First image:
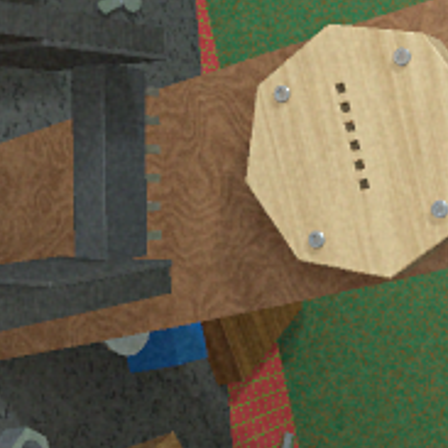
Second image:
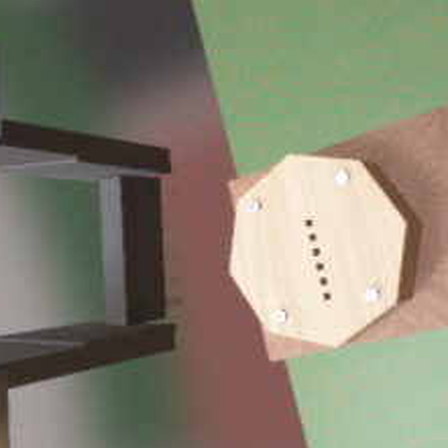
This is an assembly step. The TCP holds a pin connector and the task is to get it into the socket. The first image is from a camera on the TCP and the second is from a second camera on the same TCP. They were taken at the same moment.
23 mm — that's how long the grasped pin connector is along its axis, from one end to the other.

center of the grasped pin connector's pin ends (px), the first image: [156, 163]
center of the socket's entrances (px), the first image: [351, 136]
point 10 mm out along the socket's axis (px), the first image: [337, 135]
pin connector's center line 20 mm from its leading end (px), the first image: [96, 162]
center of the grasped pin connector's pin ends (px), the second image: [177, 246]
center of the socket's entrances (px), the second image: [318, 259]
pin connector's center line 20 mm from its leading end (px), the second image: [121, 250]
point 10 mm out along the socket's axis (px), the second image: [305, 260]
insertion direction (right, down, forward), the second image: [0.54, -0.02, 0.84]
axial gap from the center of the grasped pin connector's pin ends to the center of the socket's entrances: 89.3 mm
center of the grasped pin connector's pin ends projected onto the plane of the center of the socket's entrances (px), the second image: [330, 240]
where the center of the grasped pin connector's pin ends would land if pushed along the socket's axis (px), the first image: [335, 161]

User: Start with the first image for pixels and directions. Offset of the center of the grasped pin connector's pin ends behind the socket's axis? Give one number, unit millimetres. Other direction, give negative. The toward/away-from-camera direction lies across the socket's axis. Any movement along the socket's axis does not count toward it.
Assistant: +4.4

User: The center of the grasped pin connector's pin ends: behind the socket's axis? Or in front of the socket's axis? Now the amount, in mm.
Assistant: behind, 4.4 mm

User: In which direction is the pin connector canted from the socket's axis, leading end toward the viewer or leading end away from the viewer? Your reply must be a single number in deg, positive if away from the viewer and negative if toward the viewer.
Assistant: +2.0

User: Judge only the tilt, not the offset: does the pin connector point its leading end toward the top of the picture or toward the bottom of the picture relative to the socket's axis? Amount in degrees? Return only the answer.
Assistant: down, 1.2 degrees

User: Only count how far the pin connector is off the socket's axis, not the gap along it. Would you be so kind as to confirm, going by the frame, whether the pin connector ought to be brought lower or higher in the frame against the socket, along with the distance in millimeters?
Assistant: Higher, 6.4 mm

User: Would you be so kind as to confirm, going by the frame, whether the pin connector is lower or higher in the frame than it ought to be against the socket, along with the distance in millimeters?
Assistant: Lower, 6.4 mm

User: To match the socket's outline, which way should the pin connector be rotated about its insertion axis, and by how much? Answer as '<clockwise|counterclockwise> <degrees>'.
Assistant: counterclockwise 12.9

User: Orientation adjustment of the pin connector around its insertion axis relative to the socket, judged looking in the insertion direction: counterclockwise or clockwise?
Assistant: counterclockwise
